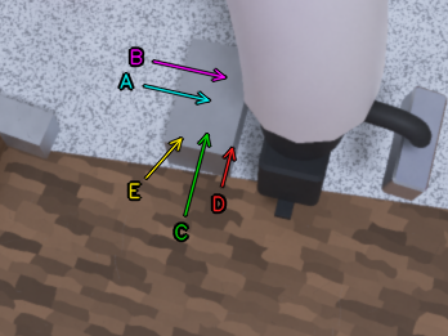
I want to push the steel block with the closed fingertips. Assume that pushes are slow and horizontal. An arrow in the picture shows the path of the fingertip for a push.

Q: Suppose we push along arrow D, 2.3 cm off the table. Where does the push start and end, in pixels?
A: From (222, 186) to (232, 148)

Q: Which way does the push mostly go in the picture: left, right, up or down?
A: up

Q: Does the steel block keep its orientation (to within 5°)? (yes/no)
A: no
